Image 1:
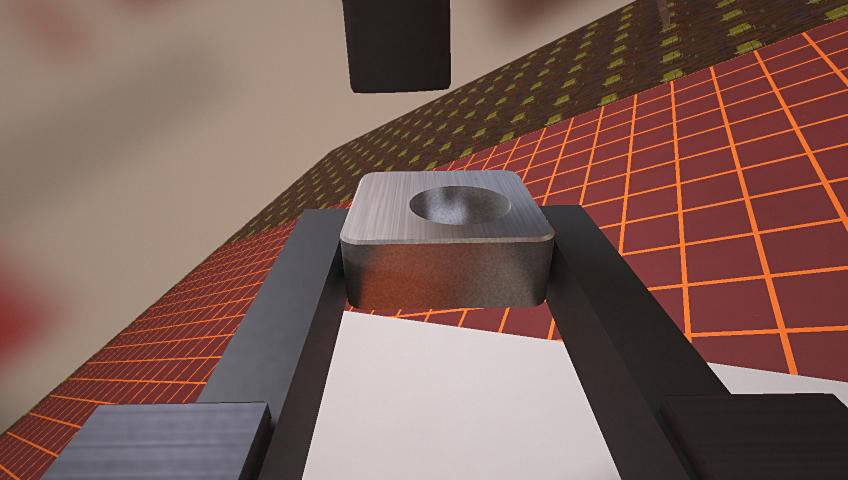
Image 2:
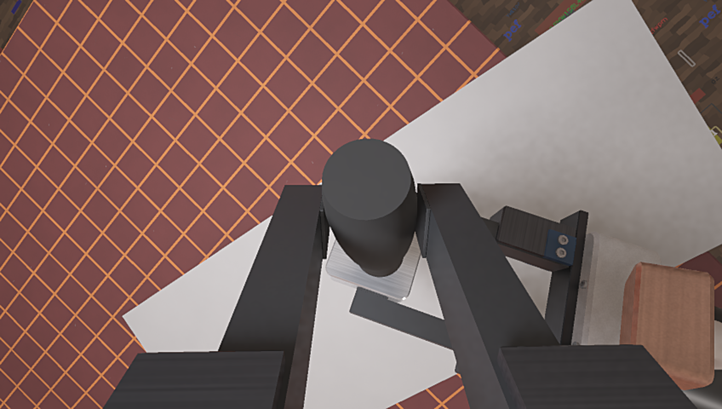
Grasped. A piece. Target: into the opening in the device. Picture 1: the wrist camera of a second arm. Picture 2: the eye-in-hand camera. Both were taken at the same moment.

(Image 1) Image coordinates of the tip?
(401, 90)
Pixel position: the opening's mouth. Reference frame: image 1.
(459, 203)
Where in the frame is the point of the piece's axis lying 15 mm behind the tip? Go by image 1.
(397, 18)
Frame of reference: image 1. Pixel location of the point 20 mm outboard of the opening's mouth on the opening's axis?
(461, 126)
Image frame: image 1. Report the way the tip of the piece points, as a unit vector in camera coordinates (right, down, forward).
[0.04, 0.93, 0.37]
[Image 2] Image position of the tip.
(379, 253)
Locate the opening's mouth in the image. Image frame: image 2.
(386, 241)
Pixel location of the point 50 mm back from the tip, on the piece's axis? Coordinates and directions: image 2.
(374, 222)
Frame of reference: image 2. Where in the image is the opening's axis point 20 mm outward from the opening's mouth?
(389, 231)
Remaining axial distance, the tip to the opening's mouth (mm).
28.4 mm
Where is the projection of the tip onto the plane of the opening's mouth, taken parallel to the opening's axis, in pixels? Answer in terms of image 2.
(377, 264)
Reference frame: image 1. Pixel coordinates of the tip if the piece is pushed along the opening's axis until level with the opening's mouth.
(405, 202)
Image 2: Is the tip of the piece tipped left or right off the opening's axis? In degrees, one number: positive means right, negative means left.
6
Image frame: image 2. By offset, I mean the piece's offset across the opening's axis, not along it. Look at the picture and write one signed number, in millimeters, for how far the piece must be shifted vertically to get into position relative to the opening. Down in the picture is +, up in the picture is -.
-13.2 mm
